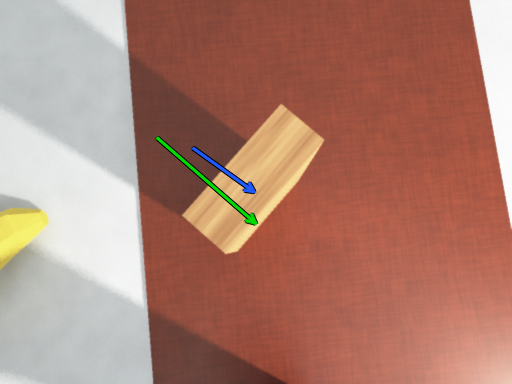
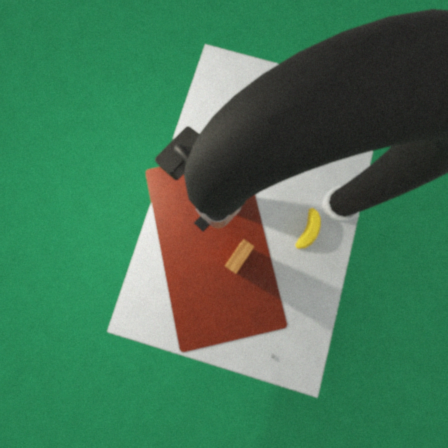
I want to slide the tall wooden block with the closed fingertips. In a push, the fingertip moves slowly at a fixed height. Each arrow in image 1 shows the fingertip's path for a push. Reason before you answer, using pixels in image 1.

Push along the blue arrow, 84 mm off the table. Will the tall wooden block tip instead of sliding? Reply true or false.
Center of mass: [254, 194]
Path: [193, 148] to [253, 191]
The push is 84 mm up, and the edge of the base is 13 mm past the center of mass.
Tipping takes table friction over about 0.2, and most tables have more.
Answer: true
